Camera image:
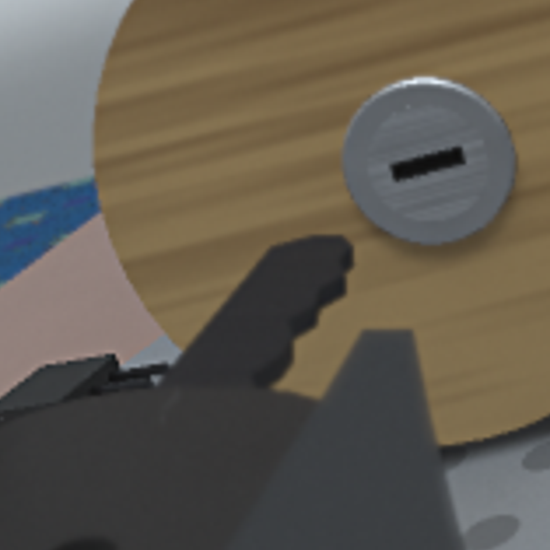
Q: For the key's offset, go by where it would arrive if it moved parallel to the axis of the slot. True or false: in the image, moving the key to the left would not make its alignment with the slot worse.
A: False
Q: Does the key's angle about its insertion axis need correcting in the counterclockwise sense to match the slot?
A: Yes.
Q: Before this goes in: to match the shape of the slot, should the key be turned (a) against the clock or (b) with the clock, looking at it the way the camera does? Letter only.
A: a
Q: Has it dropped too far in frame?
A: No
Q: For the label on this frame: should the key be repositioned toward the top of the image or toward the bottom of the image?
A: Bottom
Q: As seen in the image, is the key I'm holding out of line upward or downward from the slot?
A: upward
